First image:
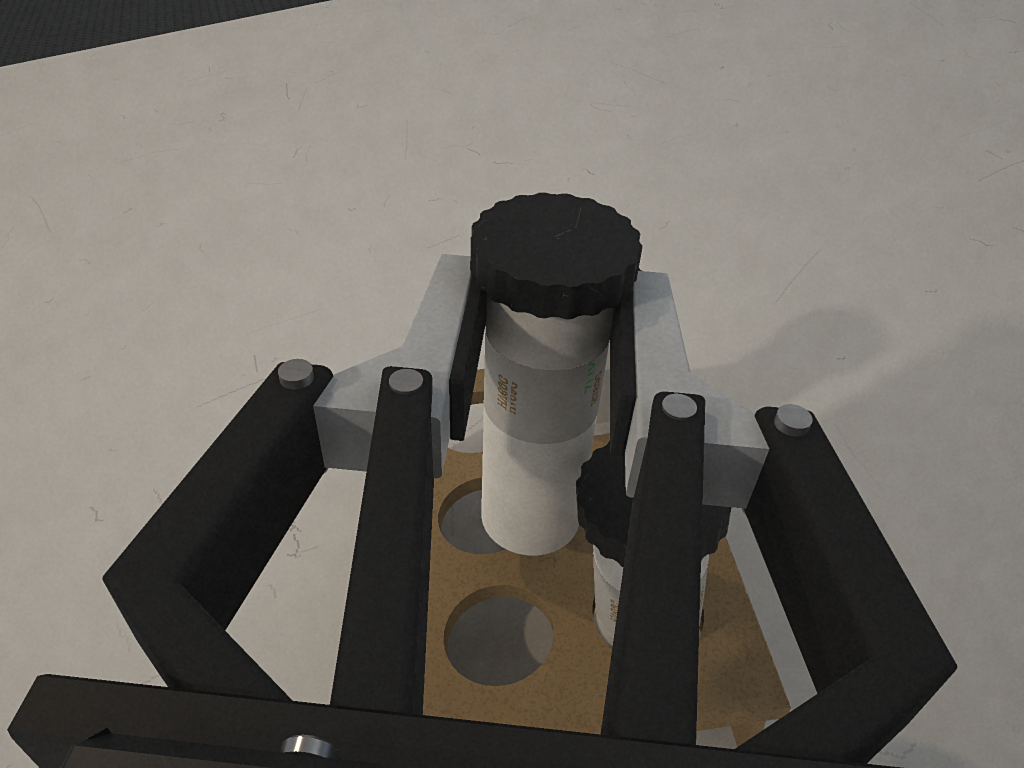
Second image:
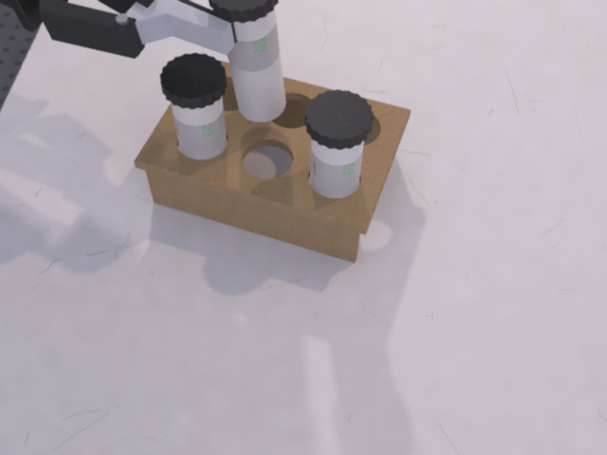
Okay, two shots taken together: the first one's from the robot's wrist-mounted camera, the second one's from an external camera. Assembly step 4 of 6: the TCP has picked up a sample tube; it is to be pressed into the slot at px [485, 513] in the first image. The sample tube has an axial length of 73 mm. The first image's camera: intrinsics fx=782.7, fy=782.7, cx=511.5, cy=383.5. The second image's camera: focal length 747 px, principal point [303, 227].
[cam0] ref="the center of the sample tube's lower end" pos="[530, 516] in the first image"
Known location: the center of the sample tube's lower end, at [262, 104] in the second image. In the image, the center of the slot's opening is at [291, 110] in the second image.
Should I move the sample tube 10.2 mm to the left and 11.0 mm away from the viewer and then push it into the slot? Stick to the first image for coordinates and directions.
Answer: Not yet. Tilt the sample tube's top 8 degrees to the left, pivoting on its leading end. Then make that move, and guide it straight in.

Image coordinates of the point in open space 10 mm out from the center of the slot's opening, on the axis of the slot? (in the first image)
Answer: [480, 487]

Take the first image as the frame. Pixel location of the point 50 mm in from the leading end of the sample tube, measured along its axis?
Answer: [546, 346]

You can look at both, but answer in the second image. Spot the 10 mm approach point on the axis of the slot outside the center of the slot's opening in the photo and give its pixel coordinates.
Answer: [291, 95]

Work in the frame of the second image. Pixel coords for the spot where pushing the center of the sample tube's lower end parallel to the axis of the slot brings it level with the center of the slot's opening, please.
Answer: [262, 119]

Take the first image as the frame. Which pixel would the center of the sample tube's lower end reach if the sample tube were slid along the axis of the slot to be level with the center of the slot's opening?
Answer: [533, 543]

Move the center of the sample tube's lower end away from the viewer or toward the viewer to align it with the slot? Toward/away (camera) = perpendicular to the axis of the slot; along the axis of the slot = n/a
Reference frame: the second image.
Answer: away

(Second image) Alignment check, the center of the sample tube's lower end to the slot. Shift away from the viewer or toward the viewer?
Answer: away

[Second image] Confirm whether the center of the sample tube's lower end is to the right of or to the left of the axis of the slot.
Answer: left

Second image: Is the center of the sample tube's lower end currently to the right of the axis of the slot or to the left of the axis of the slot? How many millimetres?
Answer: left, 13.8 mm
